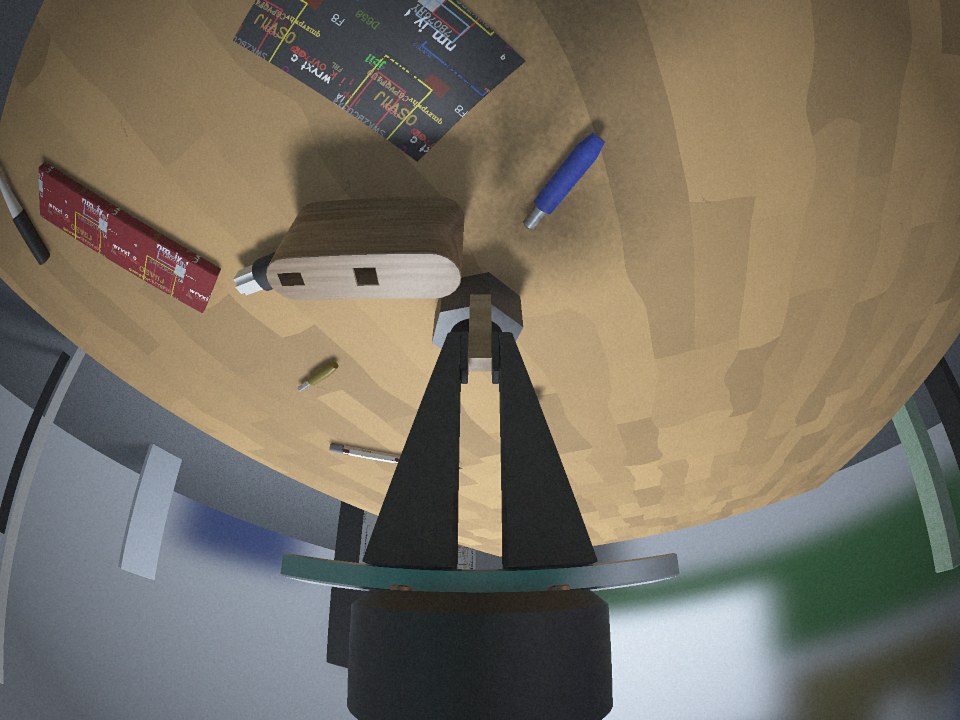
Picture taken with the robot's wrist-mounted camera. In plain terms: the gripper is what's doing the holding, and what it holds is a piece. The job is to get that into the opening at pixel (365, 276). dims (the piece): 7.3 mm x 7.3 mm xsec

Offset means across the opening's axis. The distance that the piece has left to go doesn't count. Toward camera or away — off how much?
3.0 mm away from the camera.

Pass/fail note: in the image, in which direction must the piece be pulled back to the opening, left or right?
Left

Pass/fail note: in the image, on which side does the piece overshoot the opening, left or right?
Right
